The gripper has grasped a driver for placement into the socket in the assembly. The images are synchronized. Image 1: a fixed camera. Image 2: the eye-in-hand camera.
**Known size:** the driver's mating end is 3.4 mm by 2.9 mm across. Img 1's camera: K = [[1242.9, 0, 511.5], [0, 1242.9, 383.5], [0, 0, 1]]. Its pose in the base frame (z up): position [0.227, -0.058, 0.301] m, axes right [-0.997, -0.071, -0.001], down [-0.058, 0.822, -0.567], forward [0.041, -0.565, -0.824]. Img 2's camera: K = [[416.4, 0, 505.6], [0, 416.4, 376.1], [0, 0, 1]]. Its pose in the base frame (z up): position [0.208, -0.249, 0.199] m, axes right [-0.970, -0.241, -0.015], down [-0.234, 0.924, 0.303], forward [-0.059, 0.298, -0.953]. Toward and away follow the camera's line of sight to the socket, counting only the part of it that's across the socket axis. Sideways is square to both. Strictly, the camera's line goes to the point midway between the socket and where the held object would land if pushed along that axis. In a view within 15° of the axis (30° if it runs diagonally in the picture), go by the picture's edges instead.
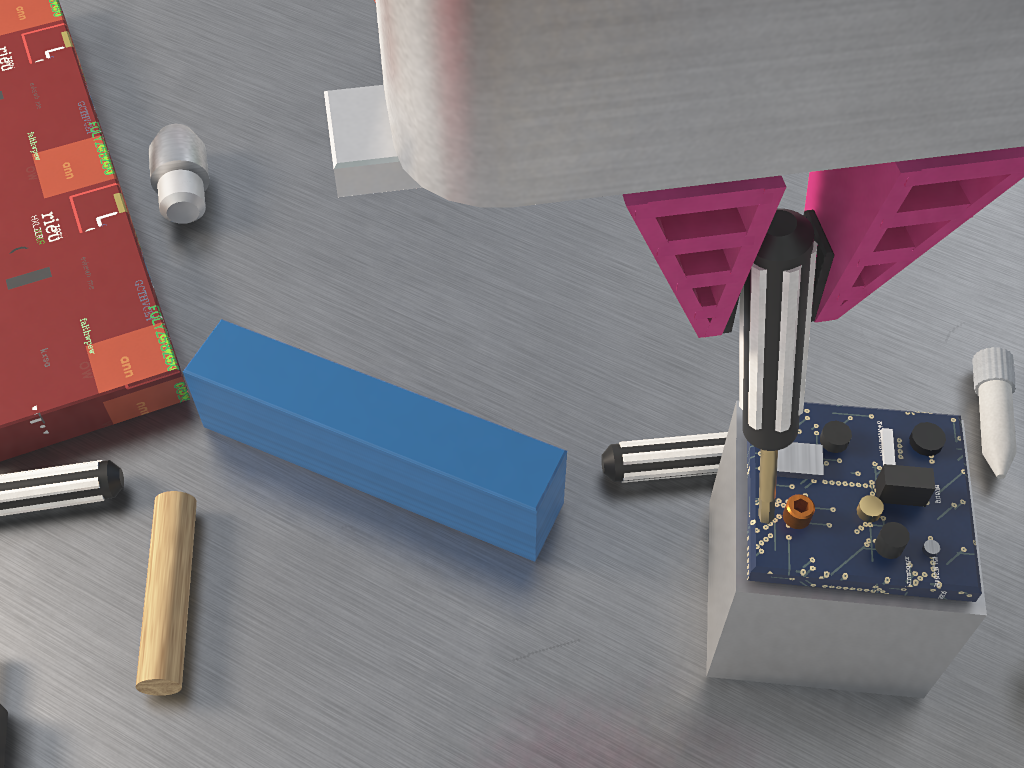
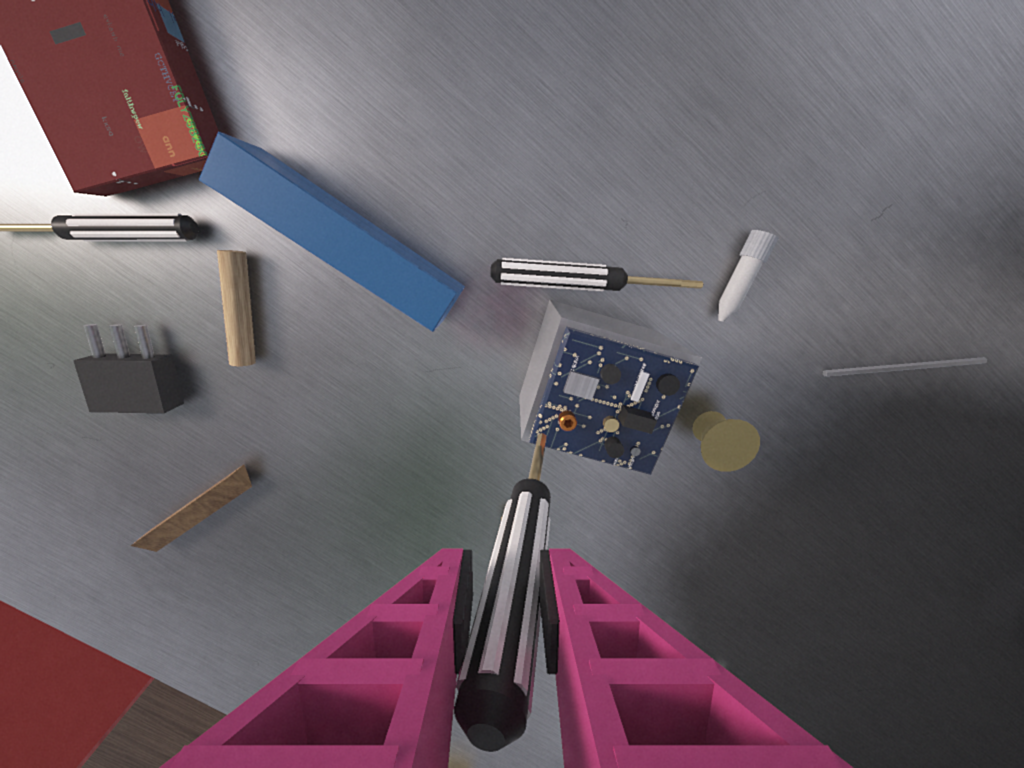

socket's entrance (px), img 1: (801, 505)
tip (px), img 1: (766, 517)
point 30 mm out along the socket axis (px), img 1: (829, 432)
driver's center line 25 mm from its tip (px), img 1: (768, 459)
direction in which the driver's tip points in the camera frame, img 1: [0.15, 0.55, 0.82]
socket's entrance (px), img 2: (568, 423)
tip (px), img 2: (542, 437)
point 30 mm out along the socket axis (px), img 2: (581, 466)
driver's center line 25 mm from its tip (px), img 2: (535, 473)
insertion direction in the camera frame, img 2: [0.01, -0.30, 0.95]
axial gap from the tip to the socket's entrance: 4.0 mm
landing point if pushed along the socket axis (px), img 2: (541, 432)
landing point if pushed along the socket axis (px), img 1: (763, 526)
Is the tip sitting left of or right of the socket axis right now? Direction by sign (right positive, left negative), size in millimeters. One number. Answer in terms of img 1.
-6.0
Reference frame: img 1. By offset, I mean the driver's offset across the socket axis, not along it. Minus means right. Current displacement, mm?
6.0 mm
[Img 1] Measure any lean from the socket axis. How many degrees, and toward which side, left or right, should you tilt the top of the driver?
7 degrees, right
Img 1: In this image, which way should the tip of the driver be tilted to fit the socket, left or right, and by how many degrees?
Left, 7 degrees
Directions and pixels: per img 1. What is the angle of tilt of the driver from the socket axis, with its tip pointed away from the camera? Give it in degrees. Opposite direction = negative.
4
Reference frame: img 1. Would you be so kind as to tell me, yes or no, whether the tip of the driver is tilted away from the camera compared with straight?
Yes
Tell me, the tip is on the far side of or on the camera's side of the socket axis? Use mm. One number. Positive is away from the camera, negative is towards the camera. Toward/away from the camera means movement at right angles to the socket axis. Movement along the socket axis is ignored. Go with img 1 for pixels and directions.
-8.3
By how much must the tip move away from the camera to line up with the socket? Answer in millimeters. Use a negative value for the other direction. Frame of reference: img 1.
8.3
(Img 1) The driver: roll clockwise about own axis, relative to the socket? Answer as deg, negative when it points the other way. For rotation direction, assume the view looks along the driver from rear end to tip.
-16
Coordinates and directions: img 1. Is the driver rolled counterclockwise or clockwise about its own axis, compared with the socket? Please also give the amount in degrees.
16° counterclockwise
